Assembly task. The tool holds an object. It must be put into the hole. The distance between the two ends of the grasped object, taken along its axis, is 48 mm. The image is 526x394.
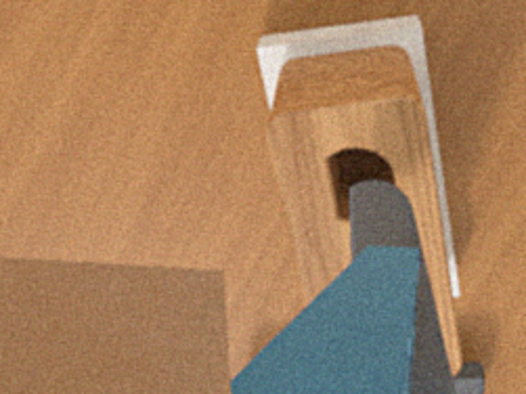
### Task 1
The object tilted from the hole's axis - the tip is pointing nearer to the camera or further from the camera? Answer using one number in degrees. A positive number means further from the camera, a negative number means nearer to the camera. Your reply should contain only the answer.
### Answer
-0.9

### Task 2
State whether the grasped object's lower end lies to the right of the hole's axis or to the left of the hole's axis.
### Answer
Right

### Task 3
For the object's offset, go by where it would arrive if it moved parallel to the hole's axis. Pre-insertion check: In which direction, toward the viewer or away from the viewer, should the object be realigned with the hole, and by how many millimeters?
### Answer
Toward the viewer, 2.1 mm

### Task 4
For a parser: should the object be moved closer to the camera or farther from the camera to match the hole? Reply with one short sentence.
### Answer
It should be moved closer to the camera.

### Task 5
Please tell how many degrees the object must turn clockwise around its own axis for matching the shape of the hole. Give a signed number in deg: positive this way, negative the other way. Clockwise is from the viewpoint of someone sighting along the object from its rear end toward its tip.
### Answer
-9.8

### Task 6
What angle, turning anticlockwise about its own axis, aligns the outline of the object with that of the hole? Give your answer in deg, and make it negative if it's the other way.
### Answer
9.8

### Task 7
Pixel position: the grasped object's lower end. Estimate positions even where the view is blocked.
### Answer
x=373, y=216

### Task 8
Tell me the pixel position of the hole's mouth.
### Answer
x=356, y=185

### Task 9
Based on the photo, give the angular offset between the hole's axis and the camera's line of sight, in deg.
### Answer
21.4

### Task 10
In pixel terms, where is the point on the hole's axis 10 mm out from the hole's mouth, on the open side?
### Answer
x=357, y=212

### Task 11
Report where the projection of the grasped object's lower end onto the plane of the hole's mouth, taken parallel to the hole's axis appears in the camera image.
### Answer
x=372, y=198

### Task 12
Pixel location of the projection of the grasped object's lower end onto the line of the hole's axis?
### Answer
x=356, y=203

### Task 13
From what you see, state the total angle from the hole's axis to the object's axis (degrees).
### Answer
1.6
